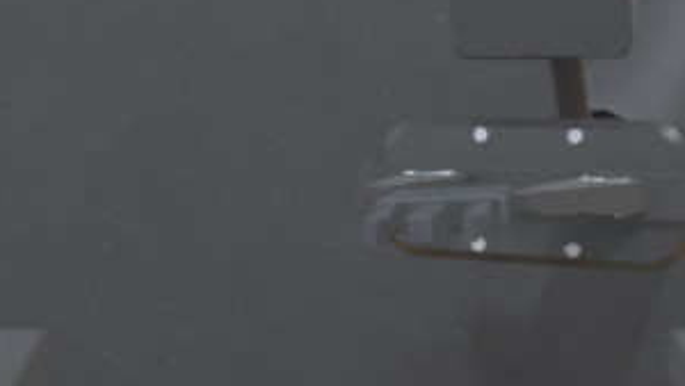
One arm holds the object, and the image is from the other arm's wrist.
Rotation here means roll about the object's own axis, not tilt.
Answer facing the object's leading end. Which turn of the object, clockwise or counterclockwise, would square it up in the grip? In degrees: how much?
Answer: Clockwise, 4 degrees

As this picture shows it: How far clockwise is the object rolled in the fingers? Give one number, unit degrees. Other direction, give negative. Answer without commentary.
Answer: -4

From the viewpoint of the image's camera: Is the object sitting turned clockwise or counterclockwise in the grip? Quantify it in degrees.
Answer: Counterclockwise, 4 degrees

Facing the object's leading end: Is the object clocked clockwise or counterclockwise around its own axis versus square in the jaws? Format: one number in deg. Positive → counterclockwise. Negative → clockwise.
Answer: 4
